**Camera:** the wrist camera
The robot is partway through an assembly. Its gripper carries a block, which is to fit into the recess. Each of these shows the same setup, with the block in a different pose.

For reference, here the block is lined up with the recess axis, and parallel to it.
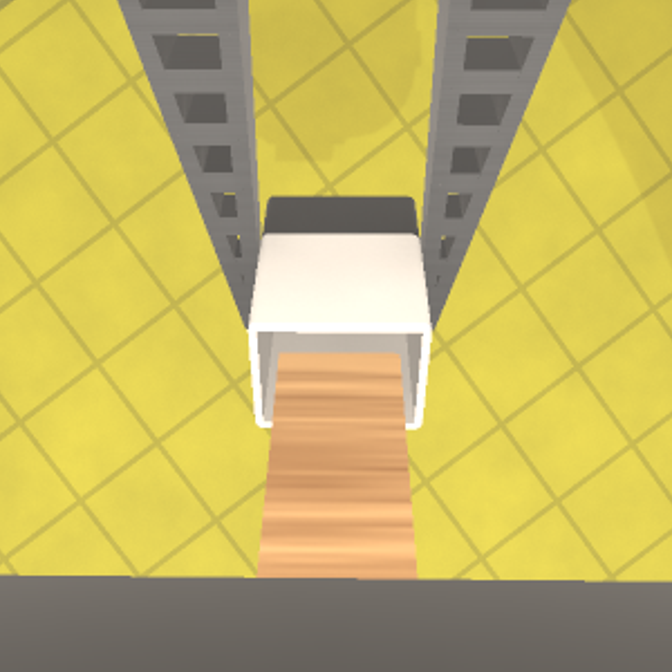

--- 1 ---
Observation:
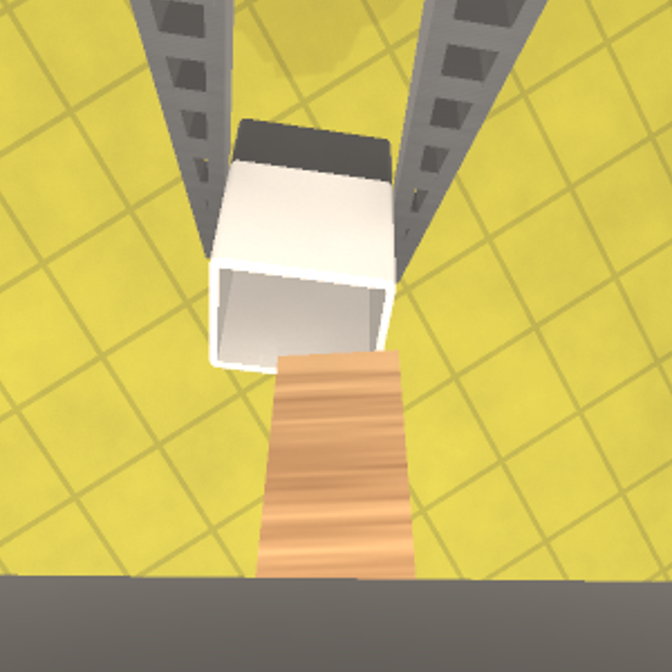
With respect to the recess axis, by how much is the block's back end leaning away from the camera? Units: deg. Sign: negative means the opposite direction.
-5

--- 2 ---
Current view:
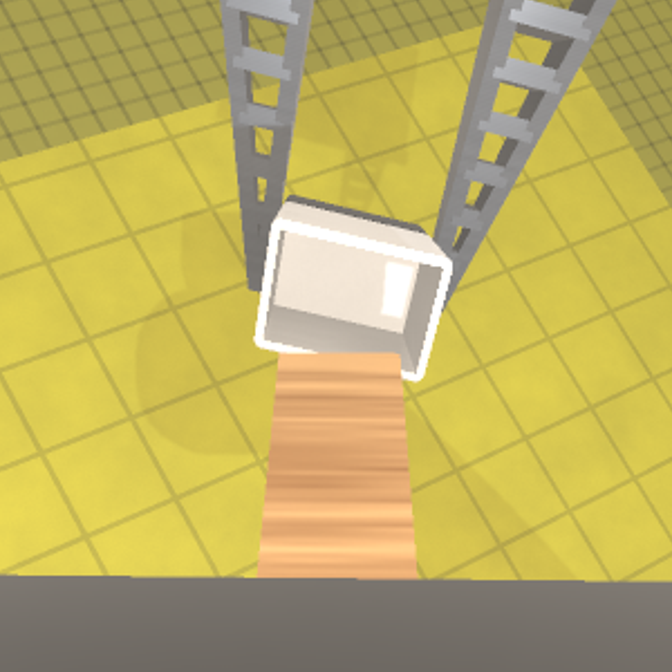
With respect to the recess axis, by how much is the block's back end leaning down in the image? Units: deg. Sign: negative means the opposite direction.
17
